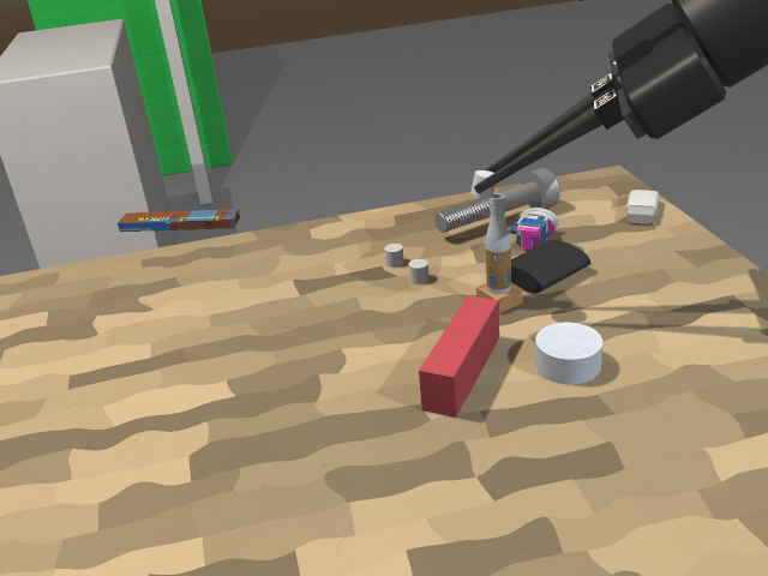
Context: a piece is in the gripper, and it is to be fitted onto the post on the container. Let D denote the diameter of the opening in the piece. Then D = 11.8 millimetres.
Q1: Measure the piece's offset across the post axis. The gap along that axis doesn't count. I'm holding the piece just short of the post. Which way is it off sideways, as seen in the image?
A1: Left.
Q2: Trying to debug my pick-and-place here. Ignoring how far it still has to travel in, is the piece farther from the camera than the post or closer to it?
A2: Closer
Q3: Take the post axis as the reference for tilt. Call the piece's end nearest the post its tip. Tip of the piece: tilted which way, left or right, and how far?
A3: 12° to the left
